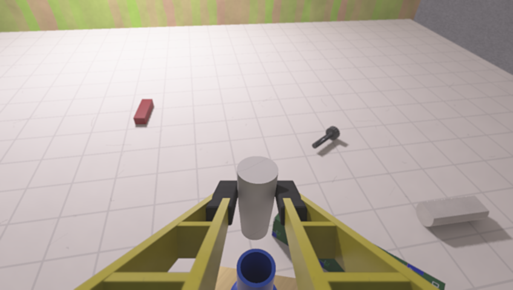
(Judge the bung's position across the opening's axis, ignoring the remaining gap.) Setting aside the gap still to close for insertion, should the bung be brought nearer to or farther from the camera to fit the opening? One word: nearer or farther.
nearer
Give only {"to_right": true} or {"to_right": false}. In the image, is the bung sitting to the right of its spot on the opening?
{"to_right": false}
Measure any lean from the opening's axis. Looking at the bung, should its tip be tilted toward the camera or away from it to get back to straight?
away
